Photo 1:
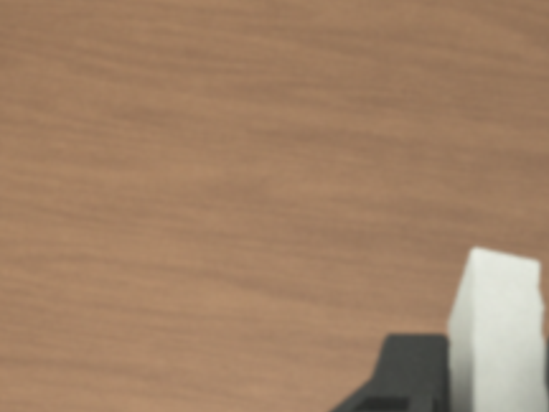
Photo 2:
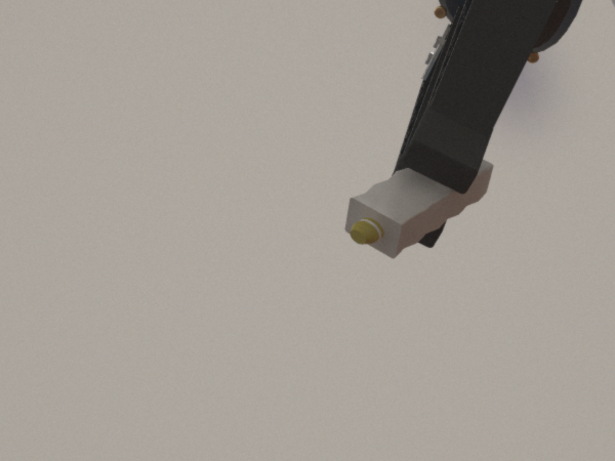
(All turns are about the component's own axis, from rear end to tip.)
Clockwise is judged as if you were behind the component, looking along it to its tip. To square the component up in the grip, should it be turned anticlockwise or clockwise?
anticlockwise
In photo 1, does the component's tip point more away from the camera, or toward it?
away
